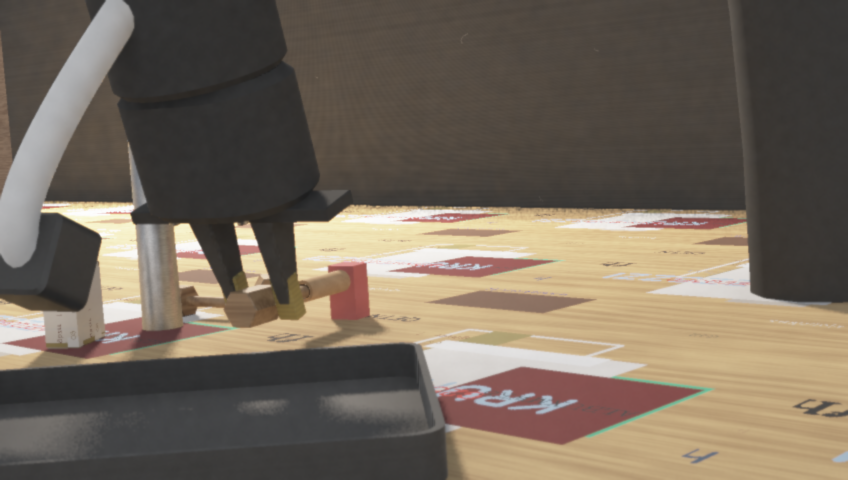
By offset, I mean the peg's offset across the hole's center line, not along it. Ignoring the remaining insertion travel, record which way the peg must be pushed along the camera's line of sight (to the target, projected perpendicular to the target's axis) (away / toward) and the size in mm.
Away, 1.5 mm
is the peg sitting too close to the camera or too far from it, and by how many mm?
too close to the camera, 1.5 mm
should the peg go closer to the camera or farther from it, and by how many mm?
farther from the camera, 1.5 mm
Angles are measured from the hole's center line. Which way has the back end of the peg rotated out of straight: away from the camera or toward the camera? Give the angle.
Toward the camera, 3°
